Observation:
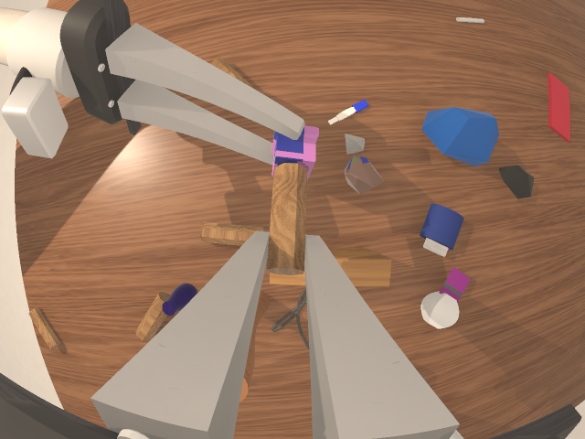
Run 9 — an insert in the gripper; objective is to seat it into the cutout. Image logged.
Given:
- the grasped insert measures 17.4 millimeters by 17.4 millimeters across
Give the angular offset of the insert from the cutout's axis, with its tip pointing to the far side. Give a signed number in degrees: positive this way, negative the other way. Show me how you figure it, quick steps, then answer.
Tip at (290, 171)
50 mm back along its center line: (285, 262)
If it were straight, that would be at (285, 262)
The difference has a component of 0.0 px to the far side
At about 0.46 px/mm, that's 0.0 / 0.46 = 0.0 mm
Its tail end leans asin(0.0 / 50) = 0° that way
Answer: 0
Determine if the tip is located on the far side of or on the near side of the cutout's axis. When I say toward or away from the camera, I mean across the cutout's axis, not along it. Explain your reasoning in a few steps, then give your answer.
Tip at (290, 171), cutout at (292, 169)
Gap along the axis ≈ 2.9 mm
Pushed straight in, it lands at (290, 167)
Its miss has a component of 2.1 px to the near side
Scale that way ≈ 0.94 px/mm
Offset = 2.1 / 0.94 = 2.2 mm
Answer: near side
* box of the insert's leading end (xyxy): [274, 162, 307, 179]
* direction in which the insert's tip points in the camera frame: [0.04, -0.93, 0.36]
